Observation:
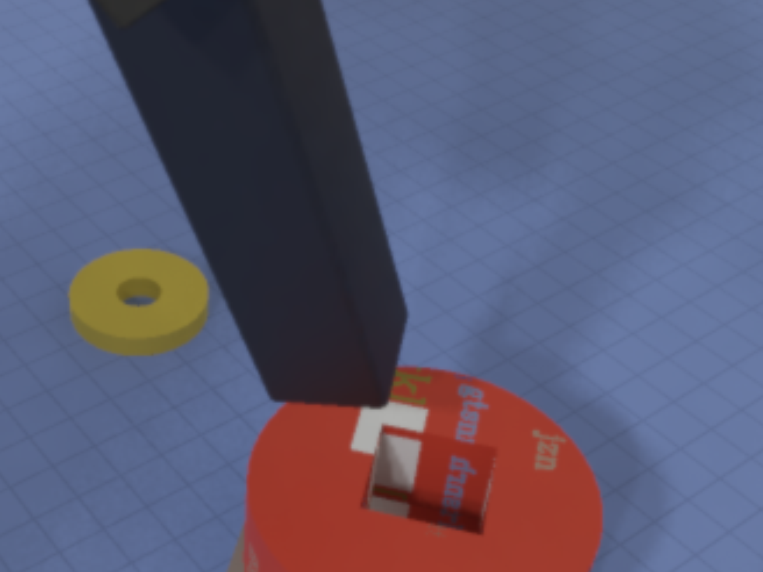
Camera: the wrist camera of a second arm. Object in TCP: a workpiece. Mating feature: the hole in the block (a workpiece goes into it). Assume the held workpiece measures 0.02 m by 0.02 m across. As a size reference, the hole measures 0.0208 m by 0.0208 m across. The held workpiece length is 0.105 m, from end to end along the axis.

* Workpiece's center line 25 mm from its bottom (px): (303, 257)
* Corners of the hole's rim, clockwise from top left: (382, 423), (497, 447), (482, 535), (359, 507)
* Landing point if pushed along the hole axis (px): (328, 455)
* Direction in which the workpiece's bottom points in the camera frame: [0.29, 0.58, 0.76]
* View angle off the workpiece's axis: 38°
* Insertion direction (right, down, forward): [0.00, 0.74, 0.67]
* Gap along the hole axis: 24 mm
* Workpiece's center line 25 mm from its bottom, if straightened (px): (351, 231)
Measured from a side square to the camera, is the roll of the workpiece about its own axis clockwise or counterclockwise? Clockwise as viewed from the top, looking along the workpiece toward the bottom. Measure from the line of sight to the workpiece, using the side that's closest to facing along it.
Clockwise
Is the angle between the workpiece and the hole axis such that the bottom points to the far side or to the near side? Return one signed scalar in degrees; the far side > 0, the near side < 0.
14
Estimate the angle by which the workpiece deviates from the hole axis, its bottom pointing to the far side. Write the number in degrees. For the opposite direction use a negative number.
14
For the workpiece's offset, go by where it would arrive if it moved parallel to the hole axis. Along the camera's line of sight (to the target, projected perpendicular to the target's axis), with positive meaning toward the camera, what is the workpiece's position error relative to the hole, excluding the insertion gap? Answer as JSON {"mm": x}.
{"mm": -1}
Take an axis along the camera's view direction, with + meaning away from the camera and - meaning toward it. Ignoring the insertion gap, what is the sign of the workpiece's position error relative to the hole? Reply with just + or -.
+
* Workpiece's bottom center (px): (338, 354)
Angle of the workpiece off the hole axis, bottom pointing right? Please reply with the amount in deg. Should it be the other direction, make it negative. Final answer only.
15
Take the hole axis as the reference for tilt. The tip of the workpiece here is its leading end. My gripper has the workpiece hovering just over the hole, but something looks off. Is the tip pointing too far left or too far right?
Too far right.
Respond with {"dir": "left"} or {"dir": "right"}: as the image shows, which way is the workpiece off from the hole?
{"dir": "left"}
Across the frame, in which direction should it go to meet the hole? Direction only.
right
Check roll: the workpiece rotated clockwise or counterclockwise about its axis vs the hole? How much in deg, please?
1° clockwise
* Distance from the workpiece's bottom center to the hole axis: 18 mm
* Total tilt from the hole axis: 20°
